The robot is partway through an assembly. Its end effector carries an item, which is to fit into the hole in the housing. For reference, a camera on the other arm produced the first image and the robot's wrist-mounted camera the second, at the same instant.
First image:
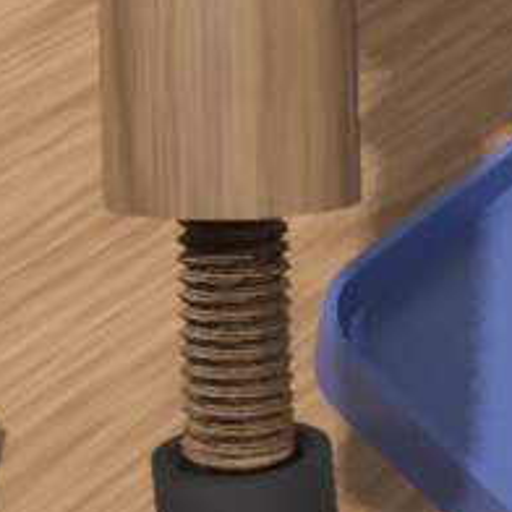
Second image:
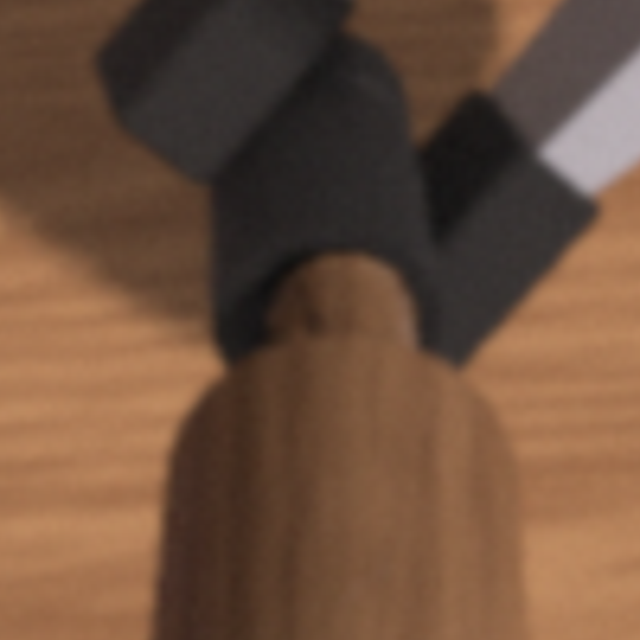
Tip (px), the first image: [238, 450]
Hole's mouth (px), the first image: [240, 449]
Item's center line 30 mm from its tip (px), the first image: [229, 101]
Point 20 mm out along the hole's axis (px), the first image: [219, 222]
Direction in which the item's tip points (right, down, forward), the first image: [0.03, 1.00, 0.04]
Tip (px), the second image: [343, 315]
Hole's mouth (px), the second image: [325, 325]
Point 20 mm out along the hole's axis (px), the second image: [340, 494]
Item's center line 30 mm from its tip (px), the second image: [340, 567]
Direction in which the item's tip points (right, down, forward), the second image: [0.04, -0.51, 0.86]
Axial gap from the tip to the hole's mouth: 0.0005 m
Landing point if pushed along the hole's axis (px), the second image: [343, 311]
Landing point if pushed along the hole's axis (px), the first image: [239, 455]
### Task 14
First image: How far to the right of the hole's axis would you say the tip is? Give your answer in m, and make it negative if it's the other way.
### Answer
-0.0002
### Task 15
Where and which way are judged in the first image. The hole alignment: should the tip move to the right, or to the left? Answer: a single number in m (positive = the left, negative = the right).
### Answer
-0.0002
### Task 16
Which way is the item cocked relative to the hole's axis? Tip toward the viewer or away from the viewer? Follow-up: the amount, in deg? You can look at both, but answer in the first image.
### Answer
Toward, 1°
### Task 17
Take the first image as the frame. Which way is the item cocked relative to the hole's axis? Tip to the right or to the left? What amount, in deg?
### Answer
Left, 4°
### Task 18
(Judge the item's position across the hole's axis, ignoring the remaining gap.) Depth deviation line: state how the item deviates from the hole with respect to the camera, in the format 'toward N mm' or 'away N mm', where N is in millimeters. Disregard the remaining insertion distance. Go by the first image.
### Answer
toward 1.6 mm
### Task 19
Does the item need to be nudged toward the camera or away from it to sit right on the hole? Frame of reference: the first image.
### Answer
Away from it
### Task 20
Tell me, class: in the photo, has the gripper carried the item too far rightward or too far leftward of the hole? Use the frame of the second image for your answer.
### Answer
It has carried it too far rightward.
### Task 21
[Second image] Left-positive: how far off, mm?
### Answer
-1.3 mm
